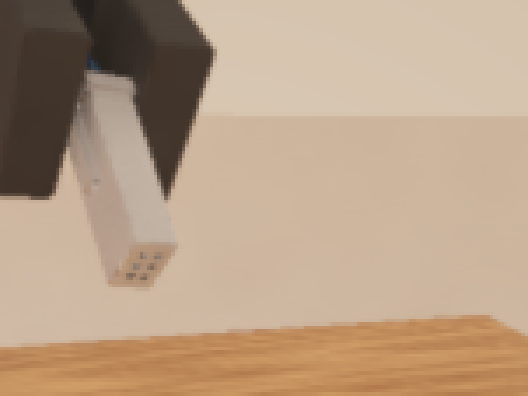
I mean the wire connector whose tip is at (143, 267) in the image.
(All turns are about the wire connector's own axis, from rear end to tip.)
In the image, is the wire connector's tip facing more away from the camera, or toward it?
Toward
